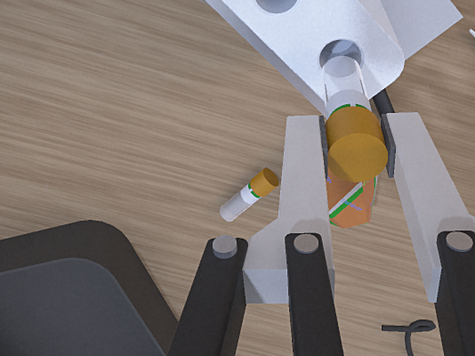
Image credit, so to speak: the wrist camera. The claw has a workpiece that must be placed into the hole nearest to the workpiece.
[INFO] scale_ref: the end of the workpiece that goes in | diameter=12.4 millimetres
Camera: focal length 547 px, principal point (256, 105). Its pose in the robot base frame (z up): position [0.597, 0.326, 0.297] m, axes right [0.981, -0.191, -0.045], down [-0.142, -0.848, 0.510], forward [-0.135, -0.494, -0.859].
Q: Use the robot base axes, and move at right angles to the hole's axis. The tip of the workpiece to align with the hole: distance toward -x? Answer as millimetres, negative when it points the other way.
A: -0.7
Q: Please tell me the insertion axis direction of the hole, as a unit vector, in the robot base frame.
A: [0.00, 0.00, -1.00]
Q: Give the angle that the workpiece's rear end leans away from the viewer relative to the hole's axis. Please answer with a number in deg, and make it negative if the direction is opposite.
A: 0
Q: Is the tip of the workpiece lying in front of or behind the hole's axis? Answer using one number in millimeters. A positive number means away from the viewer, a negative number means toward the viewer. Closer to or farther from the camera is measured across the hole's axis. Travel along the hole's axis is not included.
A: -0.4
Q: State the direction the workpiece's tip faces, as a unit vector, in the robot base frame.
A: [0.00, 0.00, -1.00]
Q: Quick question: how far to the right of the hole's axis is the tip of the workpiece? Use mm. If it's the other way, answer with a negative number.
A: -0.7
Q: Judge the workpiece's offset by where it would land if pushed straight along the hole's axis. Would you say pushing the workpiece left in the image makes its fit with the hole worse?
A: Yes
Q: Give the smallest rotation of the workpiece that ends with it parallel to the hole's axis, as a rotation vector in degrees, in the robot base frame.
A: [0, 0, 0]
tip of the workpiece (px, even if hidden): (340, 72)
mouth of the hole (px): (340, 59)
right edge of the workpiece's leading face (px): (358, 68)
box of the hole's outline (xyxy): [319, 40, 362, 78]
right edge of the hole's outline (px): (361, 55)
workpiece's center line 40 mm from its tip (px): (354, 143)
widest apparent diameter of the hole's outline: 43 px
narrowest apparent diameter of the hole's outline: 38 px
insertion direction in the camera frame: [0.04, -0.51, 0.86]
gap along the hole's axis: 9.1 mm
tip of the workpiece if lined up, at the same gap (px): (343, 72)
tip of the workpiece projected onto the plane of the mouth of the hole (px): (338, 59)
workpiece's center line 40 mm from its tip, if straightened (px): (354, 143)
